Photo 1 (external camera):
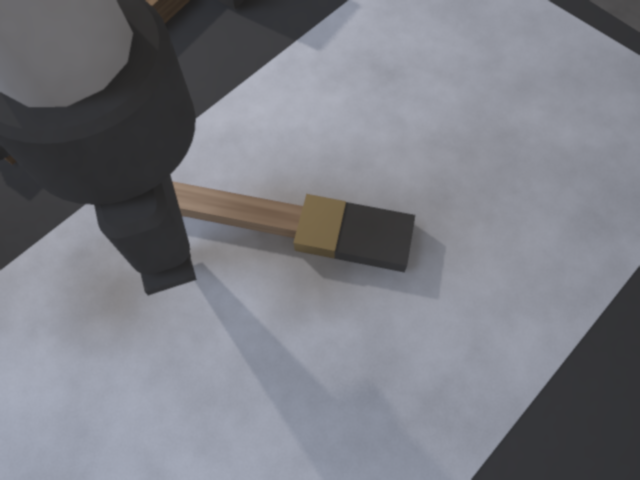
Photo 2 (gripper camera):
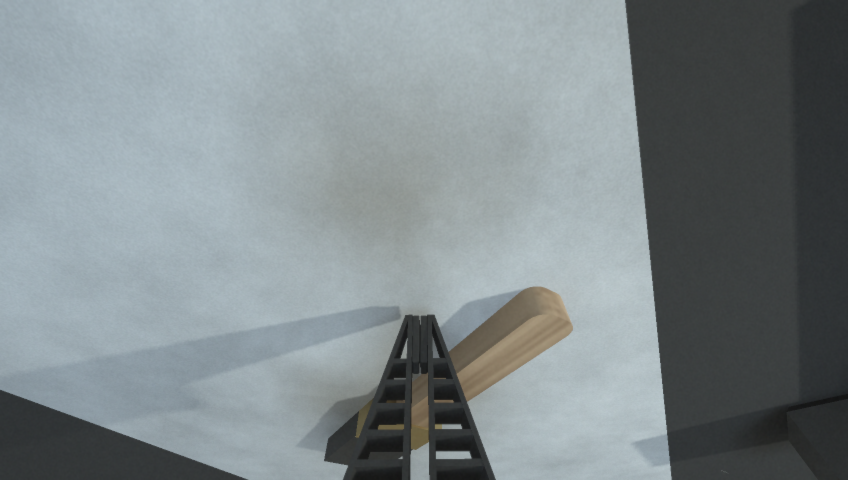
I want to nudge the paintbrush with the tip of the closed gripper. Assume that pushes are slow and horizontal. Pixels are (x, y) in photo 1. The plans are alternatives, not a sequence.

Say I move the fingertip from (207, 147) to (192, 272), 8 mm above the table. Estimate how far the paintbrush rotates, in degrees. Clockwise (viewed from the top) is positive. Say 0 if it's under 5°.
-35

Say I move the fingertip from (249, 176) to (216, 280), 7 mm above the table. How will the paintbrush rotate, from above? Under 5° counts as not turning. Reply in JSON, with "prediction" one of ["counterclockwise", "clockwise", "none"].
{"prediction": "counterclockwise"}

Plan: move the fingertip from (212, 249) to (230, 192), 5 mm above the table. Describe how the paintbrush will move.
It slides, and turns clockwise by about 20° (seen from above).

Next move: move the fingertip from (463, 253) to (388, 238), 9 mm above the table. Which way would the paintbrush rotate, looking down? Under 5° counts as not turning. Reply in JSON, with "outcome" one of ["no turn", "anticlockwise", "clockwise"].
{"outcome": "no turn"}

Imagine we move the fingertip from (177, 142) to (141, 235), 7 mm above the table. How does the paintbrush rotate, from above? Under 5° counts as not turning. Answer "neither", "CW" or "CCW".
CCW

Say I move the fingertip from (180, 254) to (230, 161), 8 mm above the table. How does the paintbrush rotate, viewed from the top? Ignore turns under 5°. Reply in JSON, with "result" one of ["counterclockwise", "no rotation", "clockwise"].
{"result": "clockwise"}

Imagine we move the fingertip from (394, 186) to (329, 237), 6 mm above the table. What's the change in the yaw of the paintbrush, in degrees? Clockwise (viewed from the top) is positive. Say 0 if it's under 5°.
19

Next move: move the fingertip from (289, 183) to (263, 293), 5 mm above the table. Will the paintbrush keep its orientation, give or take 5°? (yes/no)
no

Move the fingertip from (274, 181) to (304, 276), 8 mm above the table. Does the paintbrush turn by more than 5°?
Yes

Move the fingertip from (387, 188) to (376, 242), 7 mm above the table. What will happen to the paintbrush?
It slides, and turns clockwise by about 15° (seen from above).
